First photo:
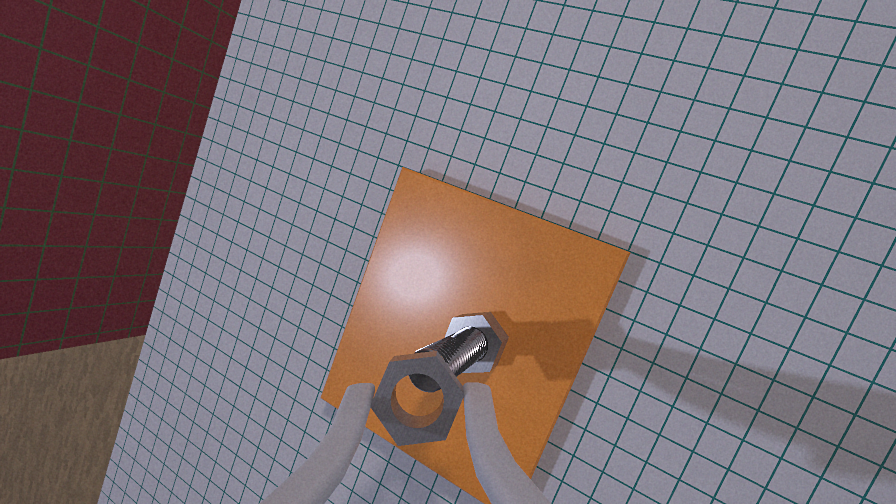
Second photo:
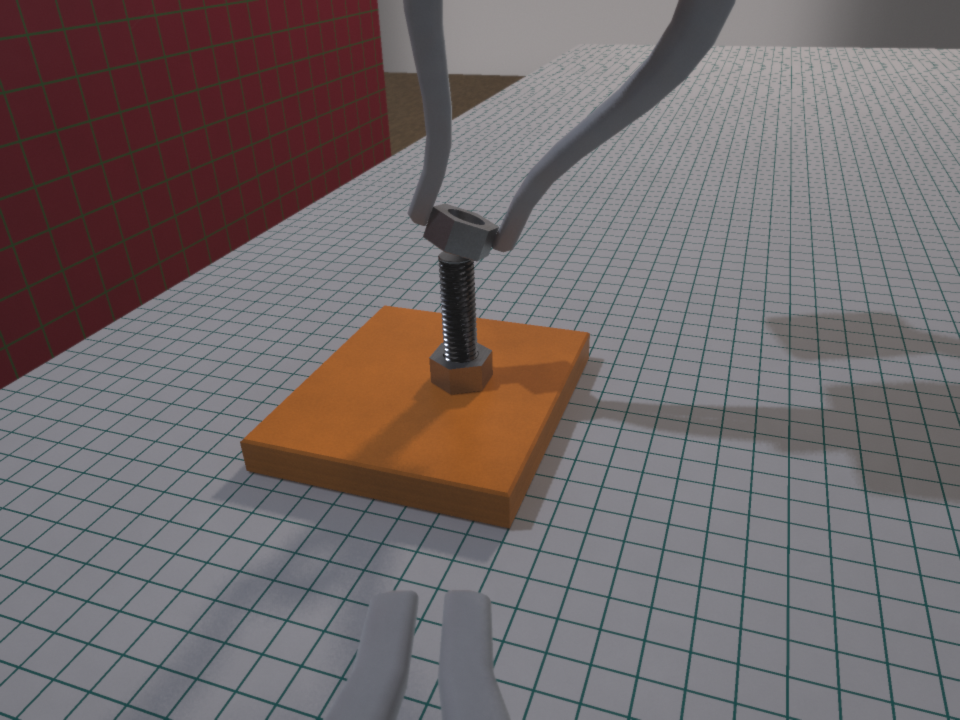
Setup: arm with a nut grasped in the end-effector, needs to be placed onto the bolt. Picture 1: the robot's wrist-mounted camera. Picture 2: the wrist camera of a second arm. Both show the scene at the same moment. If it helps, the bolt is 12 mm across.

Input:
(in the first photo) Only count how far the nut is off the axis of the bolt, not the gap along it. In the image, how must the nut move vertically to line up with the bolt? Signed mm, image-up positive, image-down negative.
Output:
+4 mm
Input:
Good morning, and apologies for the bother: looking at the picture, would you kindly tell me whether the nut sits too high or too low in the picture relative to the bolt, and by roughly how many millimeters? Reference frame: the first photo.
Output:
Too low, by 4 mm
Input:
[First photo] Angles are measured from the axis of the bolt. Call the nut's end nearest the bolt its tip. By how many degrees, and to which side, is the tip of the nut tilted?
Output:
22° to the left
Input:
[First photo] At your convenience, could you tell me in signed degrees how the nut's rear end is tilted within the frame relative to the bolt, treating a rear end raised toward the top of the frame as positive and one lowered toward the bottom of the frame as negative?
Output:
+5°
